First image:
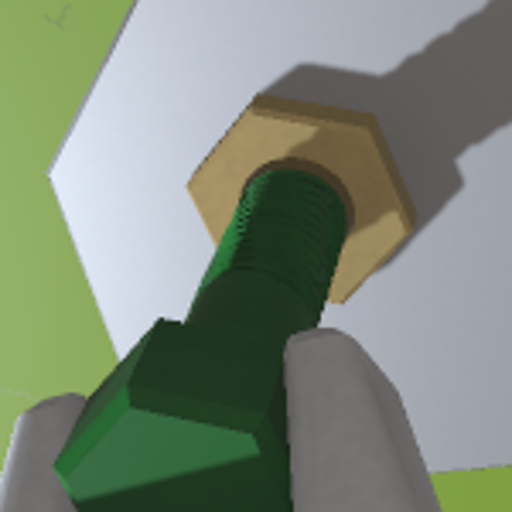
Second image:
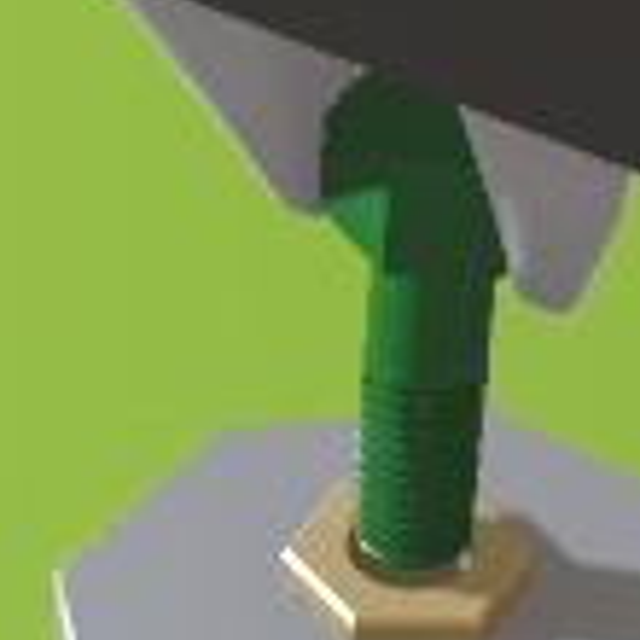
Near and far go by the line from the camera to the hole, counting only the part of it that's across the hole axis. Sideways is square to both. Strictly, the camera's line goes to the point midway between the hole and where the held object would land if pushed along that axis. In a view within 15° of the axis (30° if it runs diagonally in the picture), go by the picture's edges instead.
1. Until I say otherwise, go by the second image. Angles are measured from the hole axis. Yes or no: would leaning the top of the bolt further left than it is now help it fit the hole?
yes
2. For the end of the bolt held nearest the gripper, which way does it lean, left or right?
right
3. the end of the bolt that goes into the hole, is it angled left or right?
left
